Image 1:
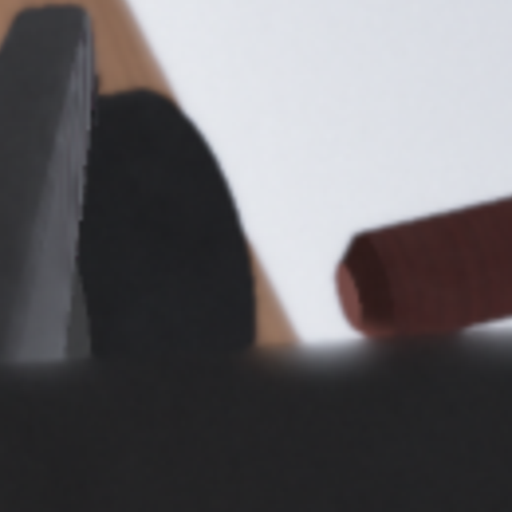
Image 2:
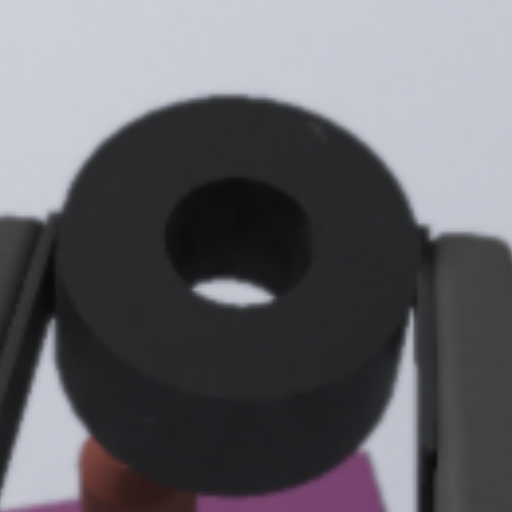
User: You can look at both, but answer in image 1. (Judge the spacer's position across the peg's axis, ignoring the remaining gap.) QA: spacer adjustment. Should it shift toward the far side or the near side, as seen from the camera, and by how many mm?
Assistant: Far side, 4.5 mm
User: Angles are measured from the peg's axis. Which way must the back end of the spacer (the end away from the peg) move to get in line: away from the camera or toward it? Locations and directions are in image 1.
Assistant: Away from the camera
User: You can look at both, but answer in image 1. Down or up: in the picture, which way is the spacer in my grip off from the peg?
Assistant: up
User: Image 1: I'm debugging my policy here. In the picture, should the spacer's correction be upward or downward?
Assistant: Downward
